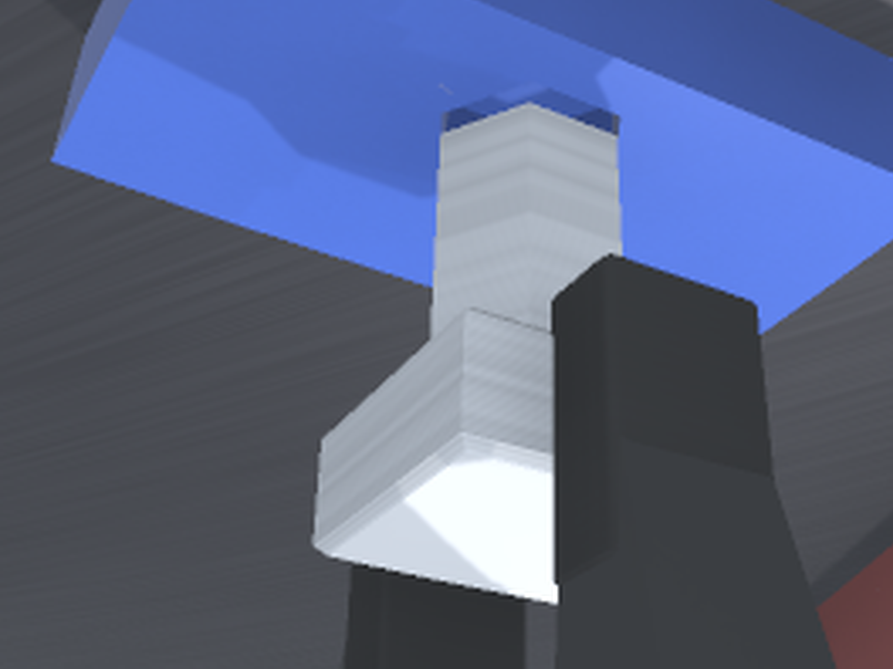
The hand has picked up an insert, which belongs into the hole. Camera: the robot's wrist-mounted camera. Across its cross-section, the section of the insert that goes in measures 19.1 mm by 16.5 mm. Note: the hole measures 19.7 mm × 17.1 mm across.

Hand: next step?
It's lined up and straight, so slide it straight in.
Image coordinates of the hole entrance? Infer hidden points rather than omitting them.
(530, 146)
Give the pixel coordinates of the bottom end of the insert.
(528, 165)
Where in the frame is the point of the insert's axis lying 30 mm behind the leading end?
(527, 447)
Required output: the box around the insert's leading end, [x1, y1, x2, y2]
[441, 106, 615, 218]
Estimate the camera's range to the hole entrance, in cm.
13.5 cm
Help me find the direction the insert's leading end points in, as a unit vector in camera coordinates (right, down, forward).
[0.00, -0.77, 0.64]
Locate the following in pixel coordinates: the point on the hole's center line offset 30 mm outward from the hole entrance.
(528, 422)
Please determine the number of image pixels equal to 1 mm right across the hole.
10.2
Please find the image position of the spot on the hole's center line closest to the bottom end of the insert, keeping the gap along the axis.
(529, 166)
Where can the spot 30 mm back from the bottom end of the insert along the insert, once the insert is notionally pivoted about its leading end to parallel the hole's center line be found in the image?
(526, 447)
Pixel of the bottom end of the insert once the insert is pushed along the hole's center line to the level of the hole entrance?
(528, 146)
